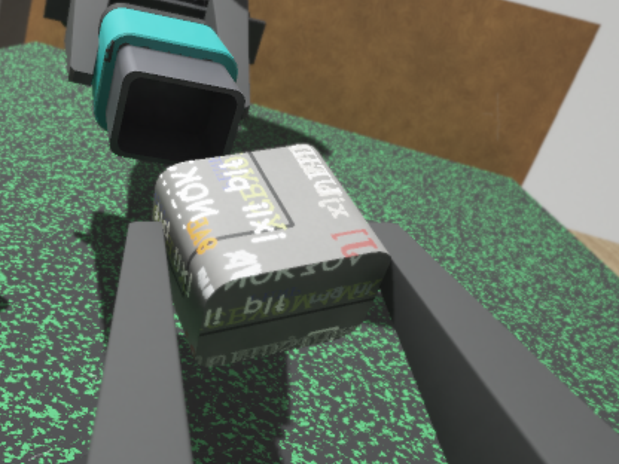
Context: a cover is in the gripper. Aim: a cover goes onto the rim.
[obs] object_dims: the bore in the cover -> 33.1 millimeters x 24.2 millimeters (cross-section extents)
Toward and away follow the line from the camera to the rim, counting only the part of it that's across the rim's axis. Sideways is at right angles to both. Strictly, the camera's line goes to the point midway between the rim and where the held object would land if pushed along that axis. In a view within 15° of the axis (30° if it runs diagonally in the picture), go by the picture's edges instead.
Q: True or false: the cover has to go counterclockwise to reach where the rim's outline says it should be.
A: False.
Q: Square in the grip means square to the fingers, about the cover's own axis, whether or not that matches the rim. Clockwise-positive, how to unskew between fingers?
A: -2°
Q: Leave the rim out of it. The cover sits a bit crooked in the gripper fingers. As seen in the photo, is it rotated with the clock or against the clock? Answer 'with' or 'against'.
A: with
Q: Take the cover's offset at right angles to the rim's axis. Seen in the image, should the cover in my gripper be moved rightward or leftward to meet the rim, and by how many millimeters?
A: Leftward, 5 mm
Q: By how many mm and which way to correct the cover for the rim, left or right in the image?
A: 5 mm left
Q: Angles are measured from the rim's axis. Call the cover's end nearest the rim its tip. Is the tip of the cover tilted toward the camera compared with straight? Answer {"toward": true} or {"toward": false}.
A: {"toward": true}
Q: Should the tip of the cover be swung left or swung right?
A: It should be swung right.
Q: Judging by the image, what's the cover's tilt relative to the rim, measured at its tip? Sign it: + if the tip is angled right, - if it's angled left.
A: -4°
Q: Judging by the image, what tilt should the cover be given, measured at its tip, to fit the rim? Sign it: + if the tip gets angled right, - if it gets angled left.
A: 4°
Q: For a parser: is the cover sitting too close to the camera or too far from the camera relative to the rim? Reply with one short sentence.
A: It is too far from the camera.
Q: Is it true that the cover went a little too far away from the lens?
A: Yes
